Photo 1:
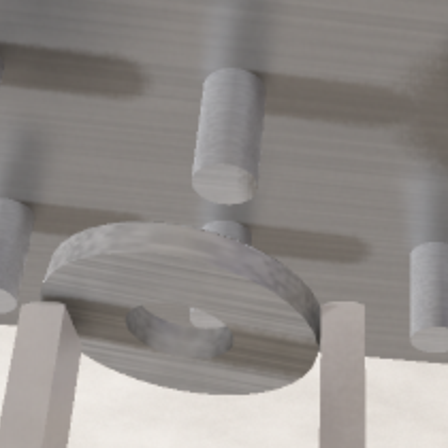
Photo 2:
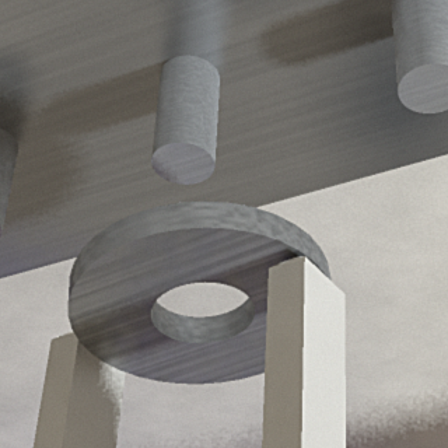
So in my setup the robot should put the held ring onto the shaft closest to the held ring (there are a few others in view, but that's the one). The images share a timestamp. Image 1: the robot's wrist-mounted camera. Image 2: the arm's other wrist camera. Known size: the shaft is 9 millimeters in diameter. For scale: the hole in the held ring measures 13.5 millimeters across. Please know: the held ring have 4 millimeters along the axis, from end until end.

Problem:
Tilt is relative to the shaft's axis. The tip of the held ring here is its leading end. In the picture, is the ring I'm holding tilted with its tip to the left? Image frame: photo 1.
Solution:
No
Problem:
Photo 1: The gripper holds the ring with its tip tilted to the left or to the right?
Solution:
The tip is tilted to the right.
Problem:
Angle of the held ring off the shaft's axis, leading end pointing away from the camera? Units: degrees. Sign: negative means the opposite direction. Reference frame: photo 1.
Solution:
-1
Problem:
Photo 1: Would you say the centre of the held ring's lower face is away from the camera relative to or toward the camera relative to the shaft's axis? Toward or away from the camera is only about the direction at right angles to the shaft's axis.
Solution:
toward
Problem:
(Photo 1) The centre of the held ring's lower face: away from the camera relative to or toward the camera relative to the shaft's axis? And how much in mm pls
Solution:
2.3 mm toward
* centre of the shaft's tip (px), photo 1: (224, 184)
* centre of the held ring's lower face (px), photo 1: (187, 301)
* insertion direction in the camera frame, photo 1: [0.03, -0.86, 0.51]
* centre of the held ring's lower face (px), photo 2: (202, 287)
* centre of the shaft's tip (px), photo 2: (183, 164)
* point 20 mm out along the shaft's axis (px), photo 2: (173, 279)
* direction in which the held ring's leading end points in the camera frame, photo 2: [-0.11, -0.81, 0.58]
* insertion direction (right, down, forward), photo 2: [-0.02, -0.84, 0.54]
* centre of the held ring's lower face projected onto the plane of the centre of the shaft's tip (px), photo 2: (209, 169)
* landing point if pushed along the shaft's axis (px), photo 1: (203, 171)
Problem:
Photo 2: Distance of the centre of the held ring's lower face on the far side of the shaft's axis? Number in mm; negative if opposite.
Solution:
+0.5
